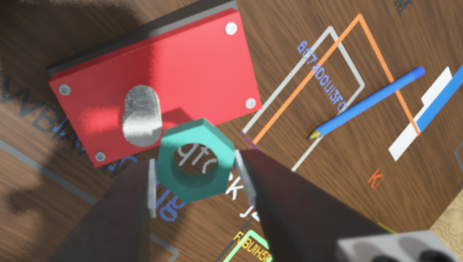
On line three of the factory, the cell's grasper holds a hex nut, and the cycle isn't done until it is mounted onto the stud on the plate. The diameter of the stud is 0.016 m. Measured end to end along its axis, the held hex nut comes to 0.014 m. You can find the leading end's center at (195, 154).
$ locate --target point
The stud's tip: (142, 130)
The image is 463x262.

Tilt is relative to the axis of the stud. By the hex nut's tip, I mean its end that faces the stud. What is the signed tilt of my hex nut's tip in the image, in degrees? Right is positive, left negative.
8°
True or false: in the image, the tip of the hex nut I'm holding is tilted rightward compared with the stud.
True
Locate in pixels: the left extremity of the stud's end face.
(124, 132)
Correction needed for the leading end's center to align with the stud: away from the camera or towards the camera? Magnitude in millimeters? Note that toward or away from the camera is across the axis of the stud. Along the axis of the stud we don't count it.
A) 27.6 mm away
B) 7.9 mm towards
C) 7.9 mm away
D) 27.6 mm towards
B
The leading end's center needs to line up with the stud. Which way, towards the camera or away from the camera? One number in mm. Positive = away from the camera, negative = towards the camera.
-7.9
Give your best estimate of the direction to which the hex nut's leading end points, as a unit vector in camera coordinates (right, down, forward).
[0.05, -0.33, 0.94]
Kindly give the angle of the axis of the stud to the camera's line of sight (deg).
24
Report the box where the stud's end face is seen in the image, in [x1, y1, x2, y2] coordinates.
[124, 112, 160, 146]
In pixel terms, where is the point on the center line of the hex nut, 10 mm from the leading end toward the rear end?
(194, 162)
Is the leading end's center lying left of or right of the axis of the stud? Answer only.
right
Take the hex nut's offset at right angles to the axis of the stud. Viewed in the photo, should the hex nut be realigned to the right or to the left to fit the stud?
Left
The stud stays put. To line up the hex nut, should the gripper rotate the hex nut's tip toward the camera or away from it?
Rotate the tip 11° toward the camera.
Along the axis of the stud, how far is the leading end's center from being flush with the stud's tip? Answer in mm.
11.8 mm
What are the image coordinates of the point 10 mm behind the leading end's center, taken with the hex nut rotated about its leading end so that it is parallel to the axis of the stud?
(199, 167)
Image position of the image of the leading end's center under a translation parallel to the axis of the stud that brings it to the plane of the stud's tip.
(191, 140)
